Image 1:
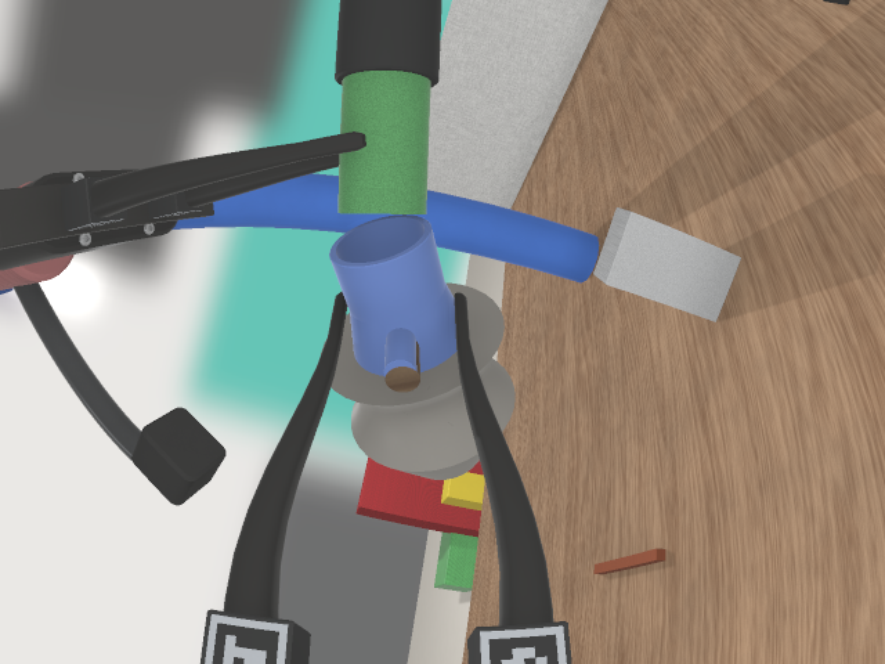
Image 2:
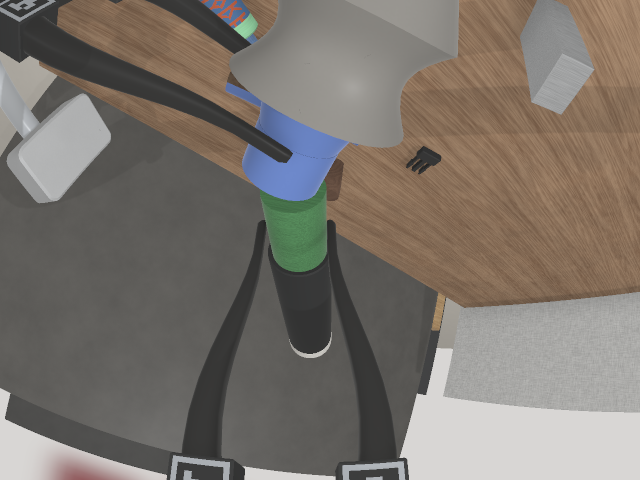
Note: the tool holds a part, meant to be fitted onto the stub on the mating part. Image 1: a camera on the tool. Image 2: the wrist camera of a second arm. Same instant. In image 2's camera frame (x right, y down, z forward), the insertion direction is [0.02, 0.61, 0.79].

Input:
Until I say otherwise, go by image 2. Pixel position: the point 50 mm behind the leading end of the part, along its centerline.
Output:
(344, 44)

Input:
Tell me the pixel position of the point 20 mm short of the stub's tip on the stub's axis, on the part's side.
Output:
(288, 144)

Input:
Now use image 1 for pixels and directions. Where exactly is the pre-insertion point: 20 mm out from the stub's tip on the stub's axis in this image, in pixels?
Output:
(381, 285)

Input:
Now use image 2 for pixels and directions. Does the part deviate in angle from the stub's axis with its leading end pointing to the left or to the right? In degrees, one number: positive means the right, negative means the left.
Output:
-27

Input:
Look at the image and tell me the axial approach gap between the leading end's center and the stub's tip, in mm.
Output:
6.7 mm

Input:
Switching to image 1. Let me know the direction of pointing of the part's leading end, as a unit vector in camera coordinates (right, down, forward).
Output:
[-0.20, -0.77, -0.60]

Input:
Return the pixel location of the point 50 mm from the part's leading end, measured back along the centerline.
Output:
(421, 373)

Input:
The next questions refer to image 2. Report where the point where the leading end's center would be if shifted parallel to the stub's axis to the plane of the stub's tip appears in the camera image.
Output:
(282, 187)

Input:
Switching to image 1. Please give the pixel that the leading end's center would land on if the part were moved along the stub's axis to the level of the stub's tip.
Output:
(380, 213)

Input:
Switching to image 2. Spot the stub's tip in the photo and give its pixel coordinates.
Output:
(292, 188)

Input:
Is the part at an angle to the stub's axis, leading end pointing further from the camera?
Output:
no

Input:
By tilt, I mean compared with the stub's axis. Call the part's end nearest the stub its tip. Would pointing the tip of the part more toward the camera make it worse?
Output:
Yes

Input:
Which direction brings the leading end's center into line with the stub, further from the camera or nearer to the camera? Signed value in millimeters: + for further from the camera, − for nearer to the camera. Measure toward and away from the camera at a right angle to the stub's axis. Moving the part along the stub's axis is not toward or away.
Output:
-1.3

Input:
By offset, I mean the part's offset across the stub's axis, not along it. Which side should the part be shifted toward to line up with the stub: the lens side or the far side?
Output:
the lens side

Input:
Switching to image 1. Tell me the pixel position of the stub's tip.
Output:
(382, 213)

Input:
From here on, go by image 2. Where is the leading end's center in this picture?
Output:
(280, 173)

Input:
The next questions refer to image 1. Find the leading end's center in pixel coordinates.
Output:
(379, 238)

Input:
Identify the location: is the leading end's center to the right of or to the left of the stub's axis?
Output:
left

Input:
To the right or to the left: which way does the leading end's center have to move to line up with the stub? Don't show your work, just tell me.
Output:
right
